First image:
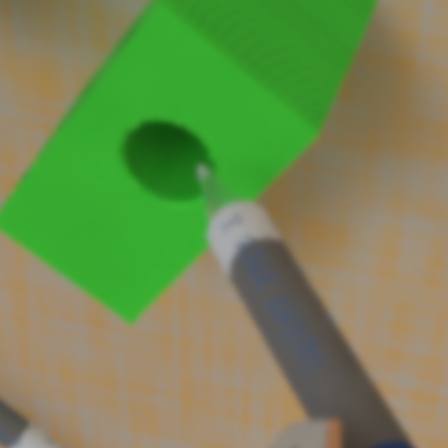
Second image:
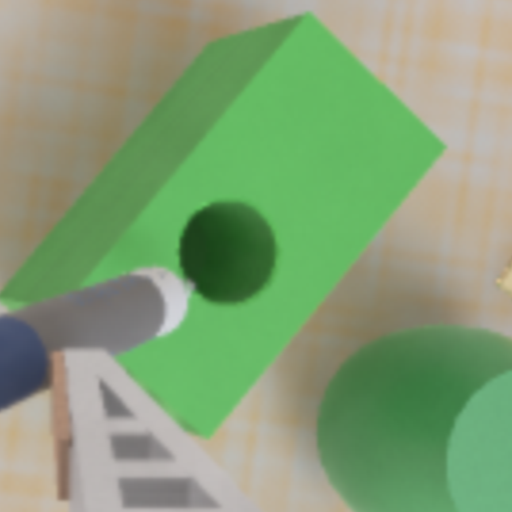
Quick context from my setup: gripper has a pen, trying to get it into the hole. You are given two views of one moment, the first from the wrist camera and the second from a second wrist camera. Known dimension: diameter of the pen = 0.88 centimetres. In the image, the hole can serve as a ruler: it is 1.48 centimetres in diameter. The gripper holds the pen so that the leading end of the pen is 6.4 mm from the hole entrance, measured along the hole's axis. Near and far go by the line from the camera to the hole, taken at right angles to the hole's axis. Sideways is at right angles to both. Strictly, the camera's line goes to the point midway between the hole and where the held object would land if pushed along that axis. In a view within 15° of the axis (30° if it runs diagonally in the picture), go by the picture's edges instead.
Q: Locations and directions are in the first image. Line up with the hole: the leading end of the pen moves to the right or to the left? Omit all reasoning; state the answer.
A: Left

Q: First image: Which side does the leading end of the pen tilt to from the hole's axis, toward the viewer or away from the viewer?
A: Away

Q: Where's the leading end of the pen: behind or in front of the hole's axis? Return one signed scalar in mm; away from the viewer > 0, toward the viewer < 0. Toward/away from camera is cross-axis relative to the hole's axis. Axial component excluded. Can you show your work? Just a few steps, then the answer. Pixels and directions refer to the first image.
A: The first image: leading end at (201, 167), hole at (167, 164)
The second image: leading end at (190, 285), hole at (229, 252)
Let g be the gap along the axis, d the offset away from the first image's camera, and s the offset to the right in the first image
s ≈ 4.5 mm
In the first image it looks -2.1 mm out along the axis: 0.64 g + 0.77 d - 0.01 s = -2.1
In the second image it looks 4.8 mm across the axis (down is positive): -0.88 d - 0.48 s = 4.8
Solving: g = 6.3 mm, d = -7.9 mm
Answer: -7.9

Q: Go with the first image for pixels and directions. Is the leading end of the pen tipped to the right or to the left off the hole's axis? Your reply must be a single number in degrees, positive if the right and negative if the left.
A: -26
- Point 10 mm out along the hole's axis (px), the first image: (146, 202)
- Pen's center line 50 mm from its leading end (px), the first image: (314, 357)
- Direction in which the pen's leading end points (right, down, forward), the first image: [-0.35, -0.61, 0.71]
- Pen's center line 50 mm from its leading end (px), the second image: (76, 331)
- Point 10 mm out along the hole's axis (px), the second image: (255, 253)
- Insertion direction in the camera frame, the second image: [-0.22, -0.07, 0.97]
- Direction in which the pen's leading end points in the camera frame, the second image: [0.36, -0.14, 0.92]
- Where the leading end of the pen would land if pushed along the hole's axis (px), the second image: (175, 284)
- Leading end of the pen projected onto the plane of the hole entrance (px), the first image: (214, 143)

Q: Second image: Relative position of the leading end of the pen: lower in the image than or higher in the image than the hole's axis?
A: Lower

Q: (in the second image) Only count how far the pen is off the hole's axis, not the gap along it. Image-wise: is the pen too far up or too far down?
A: Too far down

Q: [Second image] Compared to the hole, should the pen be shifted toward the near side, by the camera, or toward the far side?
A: Toward the far side, 7.7 mm.
